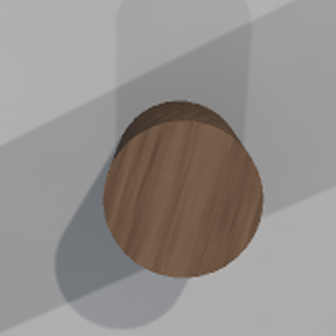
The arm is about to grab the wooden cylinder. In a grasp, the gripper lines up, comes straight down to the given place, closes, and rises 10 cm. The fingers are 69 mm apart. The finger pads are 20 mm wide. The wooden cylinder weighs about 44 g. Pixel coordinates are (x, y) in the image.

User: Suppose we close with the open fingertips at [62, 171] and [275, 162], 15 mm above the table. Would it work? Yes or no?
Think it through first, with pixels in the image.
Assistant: Way in: clear.
The fingers overlap it by 34 mm from their tips.
Width at the pads: 43 mm
Once gripped, the pads press on it head-on.
Weight: about 44 g
Center of mass: [180, 179], 2 mm horizontally from the middle of where it's gripped
The pads can hold that.
Answer: Yes
